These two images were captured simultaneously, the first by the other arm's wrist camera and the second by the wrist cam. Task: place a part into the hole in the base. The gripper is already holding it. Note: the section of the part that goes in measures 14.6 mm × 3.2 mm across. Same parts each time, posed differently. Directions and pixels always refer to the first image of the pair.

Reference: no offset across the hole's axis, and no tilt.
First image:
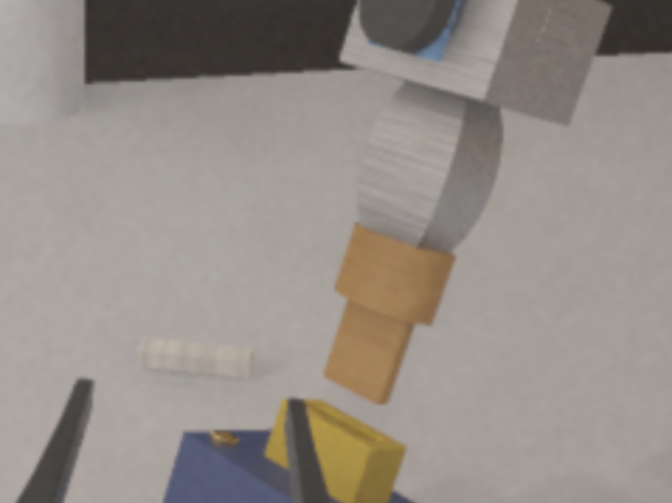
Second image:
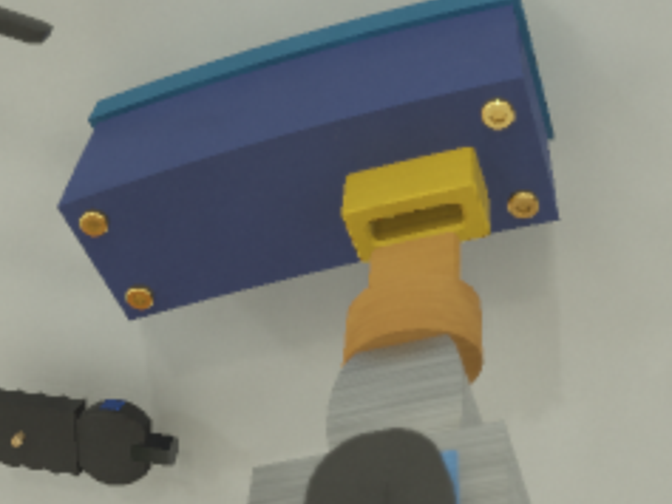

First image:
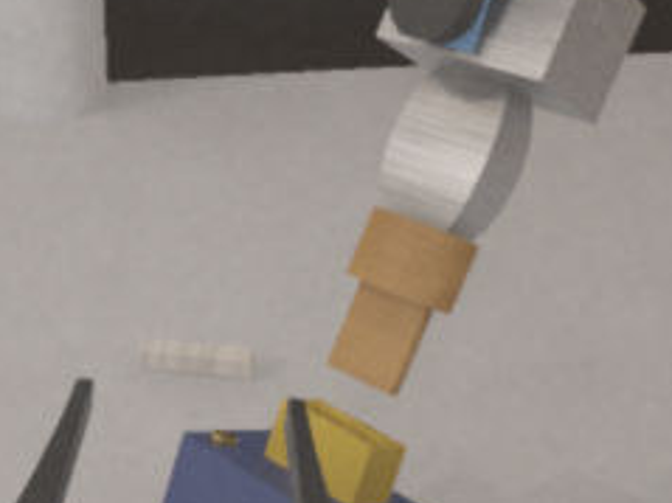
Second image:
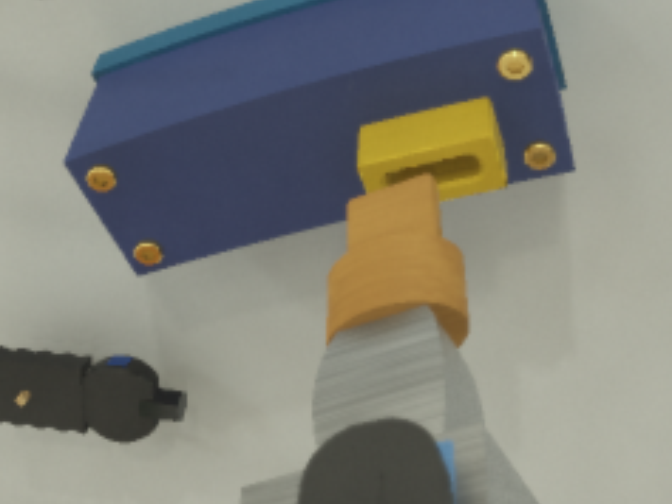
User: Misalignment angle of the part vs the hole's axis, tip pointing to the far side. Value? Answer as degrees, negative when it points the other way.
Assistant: -6
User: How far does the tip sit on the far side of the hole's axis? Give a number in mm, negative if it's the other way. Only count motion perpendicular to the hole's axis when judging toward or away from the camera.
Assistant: -7.7
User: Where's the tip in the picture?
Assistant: [361, 380]
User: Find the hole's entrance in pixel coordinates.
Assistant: [343, 421]
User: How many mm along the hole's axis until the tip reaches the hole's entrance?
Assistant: 10.3 mm

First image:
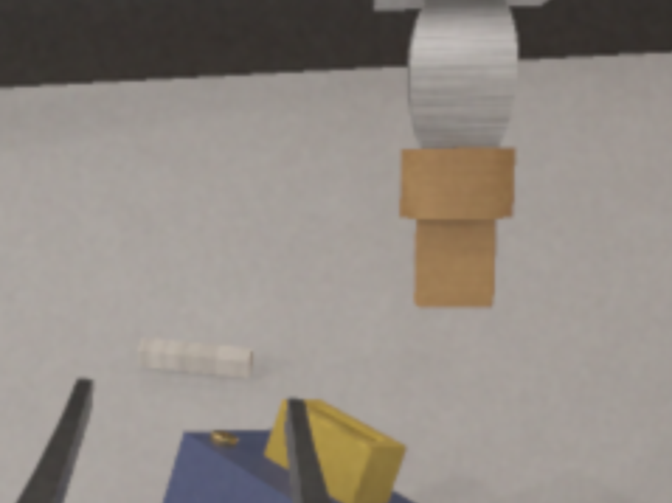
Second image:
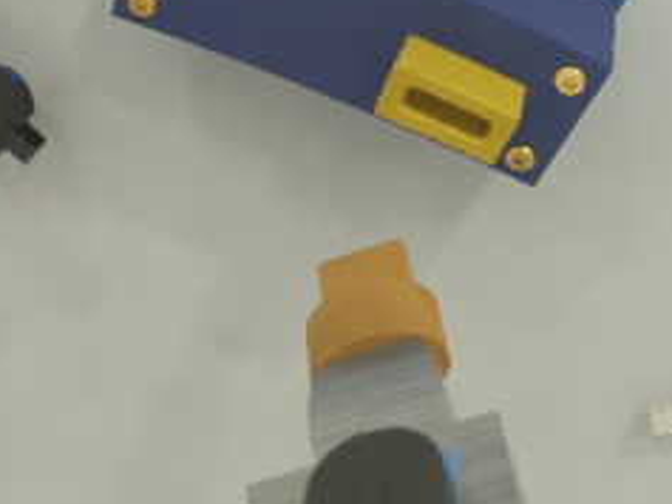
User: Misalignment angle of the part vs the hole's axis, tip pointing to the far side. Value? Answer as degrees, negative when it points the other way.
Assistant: -1
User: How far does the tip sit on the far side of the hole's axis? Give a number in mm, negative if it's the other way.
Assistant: +11.3
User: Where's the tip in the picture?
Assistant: [453, 306]
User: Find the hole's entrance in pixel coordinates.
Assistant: [343, 421]
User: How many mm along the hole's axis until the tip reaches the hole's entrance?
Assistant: 25.1 mm

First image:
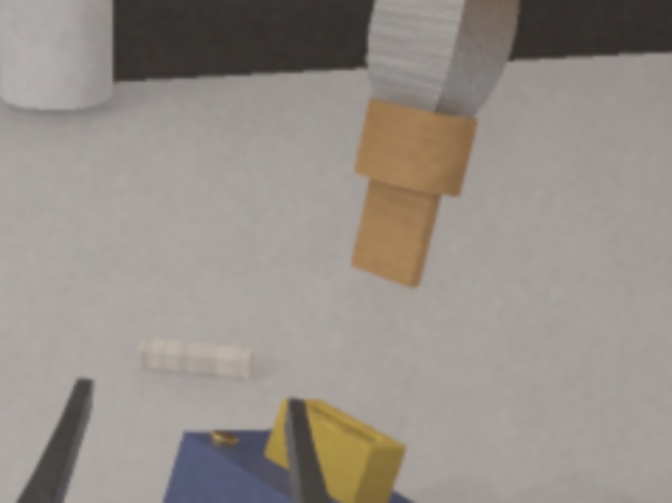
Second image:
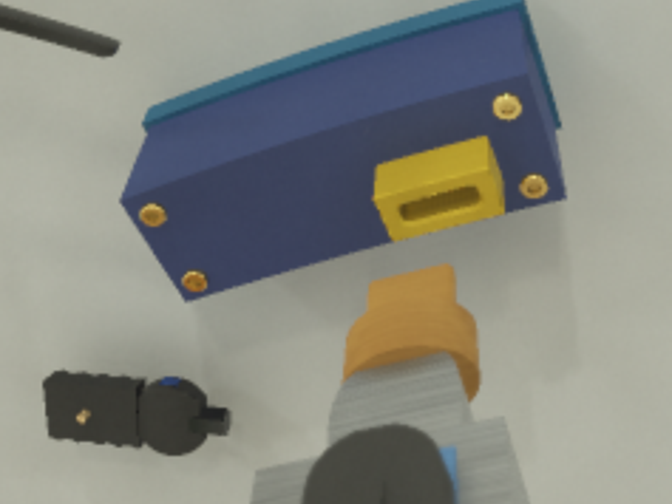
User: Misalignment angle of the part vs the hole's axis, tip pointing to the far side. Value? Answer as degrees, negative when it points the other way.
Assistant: +3
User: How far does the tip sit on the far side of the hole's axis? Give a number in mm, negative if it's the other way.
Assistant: -6.6
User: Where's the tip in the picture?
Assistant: [384, 276]
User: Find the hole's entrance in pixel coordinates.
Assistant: [343, 421]
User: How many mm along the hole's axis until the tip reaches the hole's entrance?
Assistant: 29.0 mm

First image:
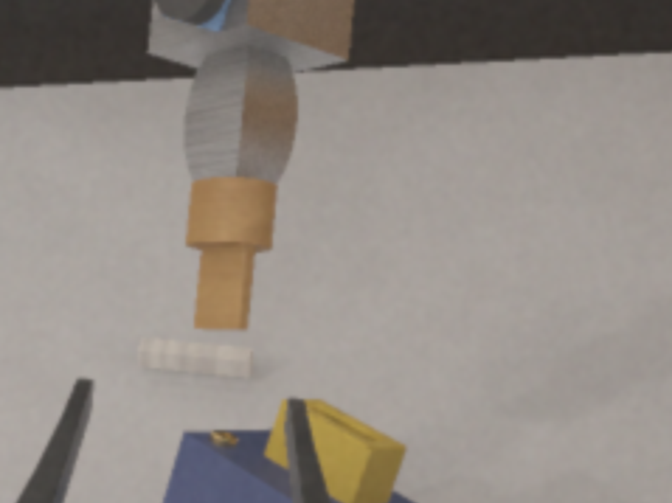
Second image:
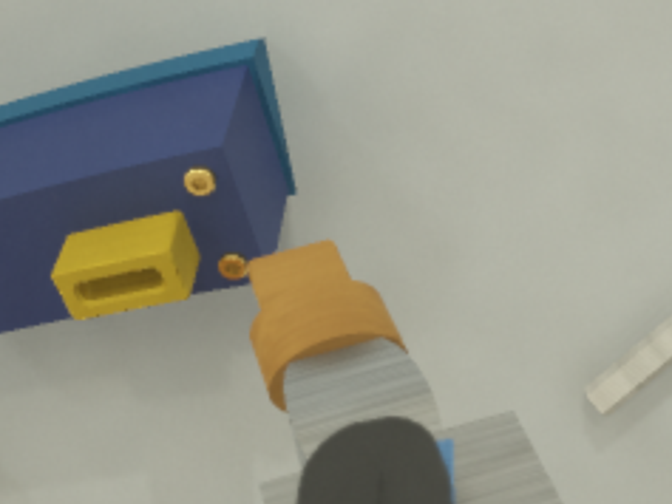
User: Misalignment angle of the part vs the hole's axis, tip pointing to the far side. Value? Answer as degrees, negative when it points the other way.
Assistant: -15
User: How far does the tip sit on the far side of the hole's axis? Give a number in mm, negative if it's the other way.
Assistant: +17.8
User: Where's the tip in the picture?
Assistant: [220, 329]
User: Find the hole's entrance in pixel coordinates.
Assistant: [343, 421]
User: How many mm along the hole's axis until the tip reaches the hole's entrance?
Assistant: 5.8 mm

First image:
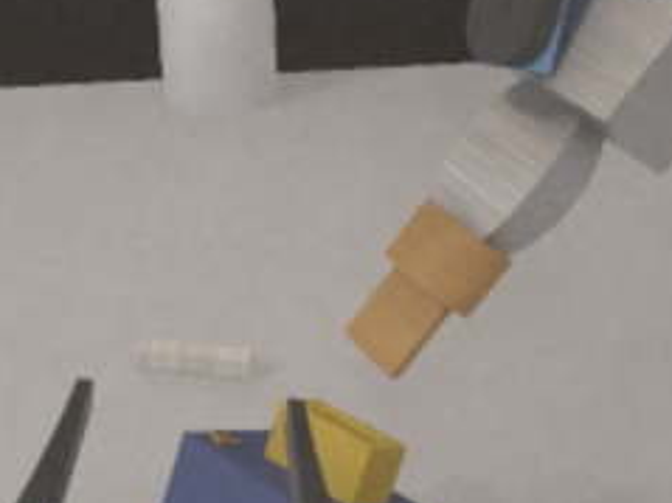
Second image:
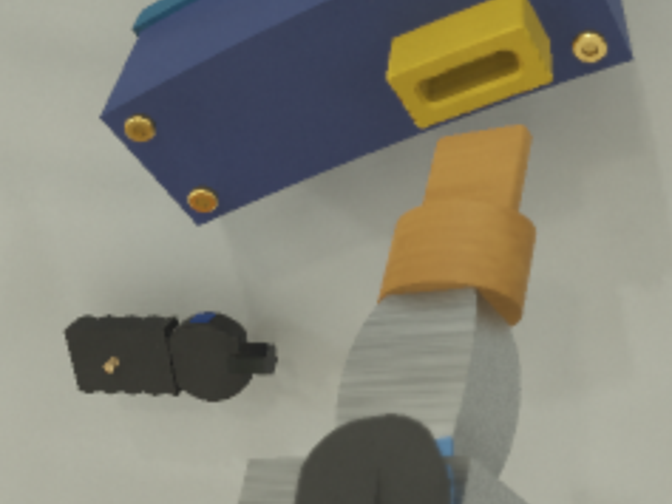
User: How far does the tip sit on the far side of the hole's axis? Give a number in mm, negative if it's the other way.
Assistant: +3.1
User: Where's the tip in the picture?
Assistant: [369, 355]
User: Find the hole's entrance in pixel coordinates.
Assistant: [343, 421]
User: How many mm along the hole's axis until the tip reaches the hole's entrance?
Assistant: 12.7 mm
